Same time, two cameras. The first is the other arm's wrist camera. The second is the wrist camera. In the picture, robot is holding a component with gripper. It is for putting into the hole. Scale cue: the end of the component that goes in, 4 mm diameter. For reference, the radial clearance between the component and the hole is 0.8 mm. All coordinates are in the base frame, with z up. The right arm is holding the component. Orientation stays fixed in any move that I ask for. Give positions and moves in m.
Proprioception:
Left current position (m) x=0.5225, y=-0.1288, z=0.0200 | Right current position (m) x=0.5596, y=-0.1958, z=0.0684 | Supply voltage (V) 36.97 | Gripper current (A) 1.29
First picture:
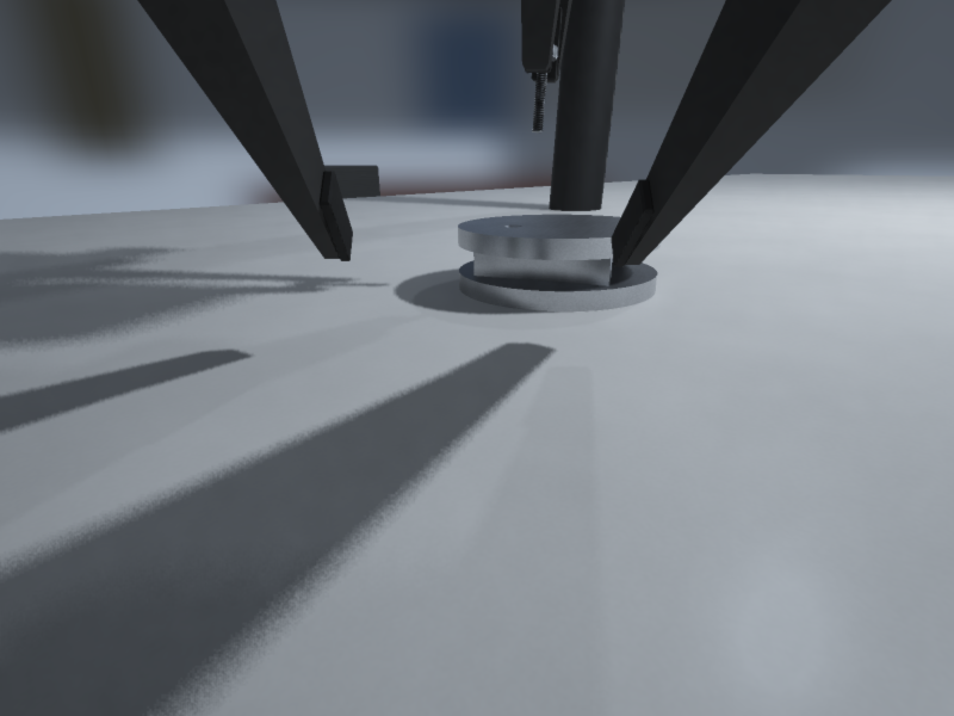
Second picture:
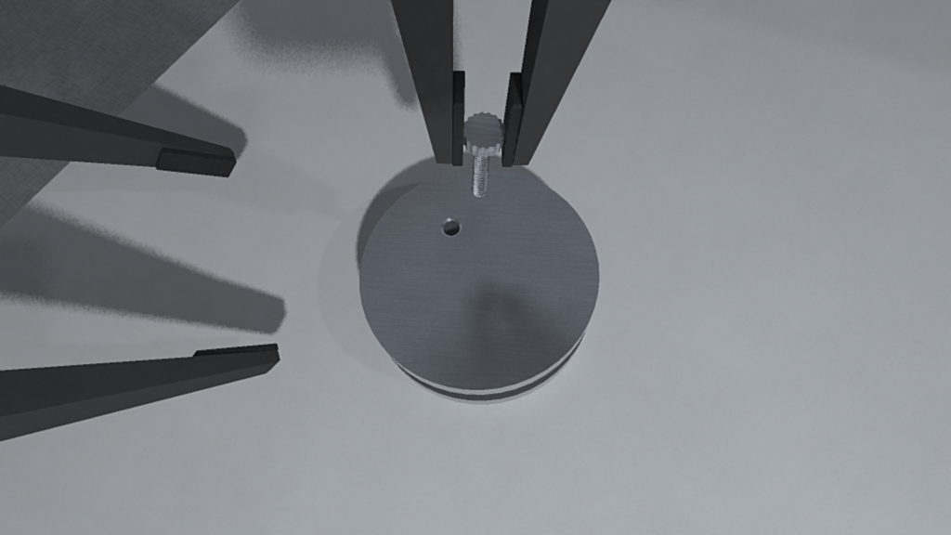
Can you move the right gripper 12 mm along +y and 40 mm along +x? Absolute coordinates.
x=0.5996, y=-0.1838, z=0.0684
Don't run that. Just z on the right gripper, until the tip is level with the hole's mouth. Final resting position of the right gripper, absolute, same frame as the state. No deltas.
x=0.5596, y=-0.1958, z=0.0364
